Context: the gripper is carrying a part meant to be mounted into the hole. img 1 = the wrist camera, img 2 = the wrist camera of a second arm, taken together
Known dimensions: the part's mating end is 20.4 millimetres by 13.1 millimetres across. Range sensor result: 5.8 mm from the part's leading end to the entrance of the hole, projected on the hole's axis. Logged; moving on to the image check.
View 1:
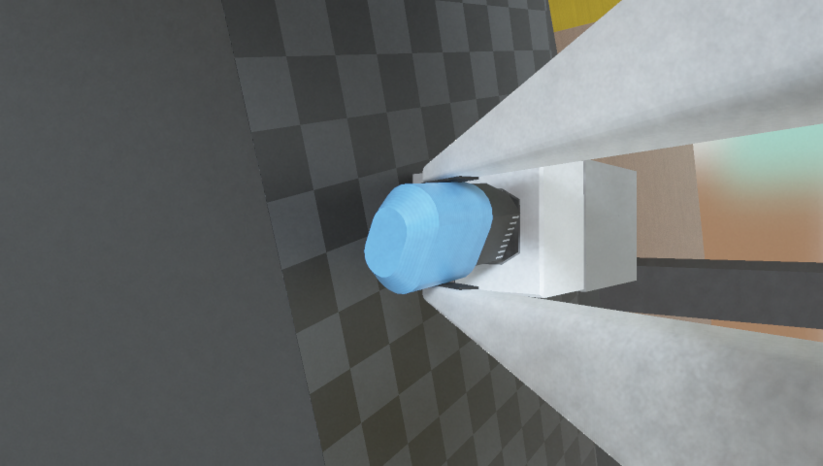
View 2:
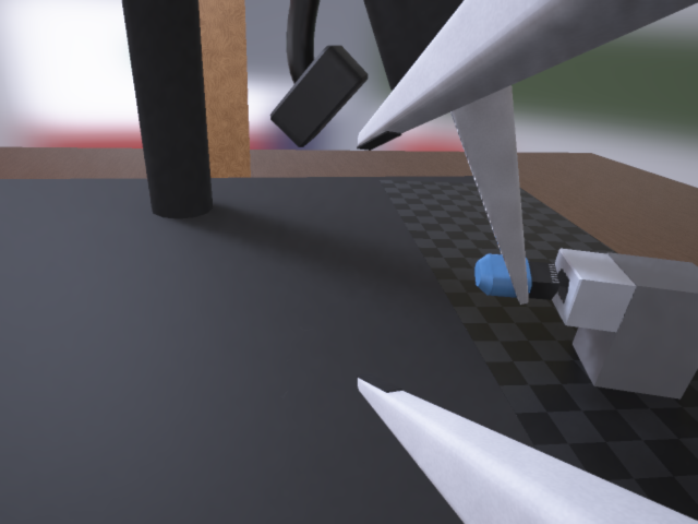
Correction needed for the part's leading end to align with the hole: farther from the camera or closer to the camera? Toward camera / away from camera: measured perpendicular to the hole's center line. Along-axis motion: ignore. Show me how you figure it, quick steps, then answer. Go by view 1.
View 1: tip at (492, 225), hole at (497, 226)
View 2: tip at (552, 279), hole at (562, 284)
Let g be the gap along the axis, d the offset away from view 1's camera, and s the offset downward in view 1
s ≈ -0.2 mm
In view 1 it looks 1.3 mm out along the axis: 0.51 g + 0.86 d = 1.3
In view 2 it looks 5.2 mm out along the axis: 0.93 g + 0.16 d - 0.32 s = 5.2
Solving: g = 5.9 mm, d = -2.0 mm
Final answer: Farther

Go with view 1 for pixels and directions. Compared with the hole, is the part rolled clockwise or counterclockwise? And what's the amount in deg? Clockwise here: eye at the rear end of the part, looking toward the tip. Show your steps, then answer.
Across its tip, its midline runs from (480, 257) to (505, 192)
Matched to the hole, that would run from (494, 261) to (490, 189)
So it's rolled about 27° clockwise
Final answer: 27 deg clockwise

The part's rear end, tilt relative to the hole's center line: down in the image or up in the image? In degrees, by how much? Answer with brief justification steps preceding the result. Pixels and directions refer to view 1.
Tip at (492, 225)
30 mm back along its center line: (426, 236)
If it were straight, that would be at (426, 225)
The difference has a component of 10.7 px down in the image
At about 4.19 px/mm, that's 10.7 / 4.19 = 2.6 mm
Its rear end leans asin(2.6 / 30) = 5° that way, so its tip points up in the image
Final answer: 5 deg down
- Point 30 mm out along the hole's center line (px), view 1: (434, 226)
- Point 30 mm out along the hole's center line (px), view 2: (510, 277)
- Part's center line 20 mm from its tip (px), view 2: (518, 276)
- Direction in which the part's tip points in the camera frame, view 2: [1.00, 0.08, -0.02]
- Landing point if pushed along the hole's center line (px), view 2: (562, 281)
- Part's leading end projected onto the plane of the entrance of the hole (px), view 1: (503, 225)
